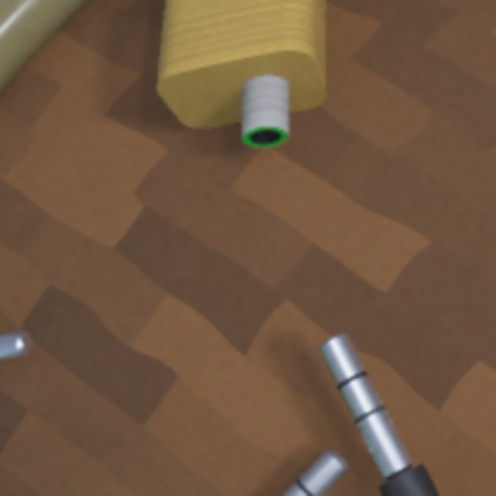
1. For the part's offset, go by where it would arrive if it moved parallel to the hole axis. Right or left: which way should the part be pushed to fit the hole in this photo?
It should be pushed to the left.
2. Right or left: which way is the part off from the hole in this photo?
It's off to the right.
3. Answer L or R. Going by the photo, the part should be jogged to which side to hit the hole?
L
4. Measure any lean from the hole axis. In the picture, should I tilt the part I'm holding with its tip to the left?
No
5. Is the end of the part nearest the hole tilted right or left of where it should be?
left
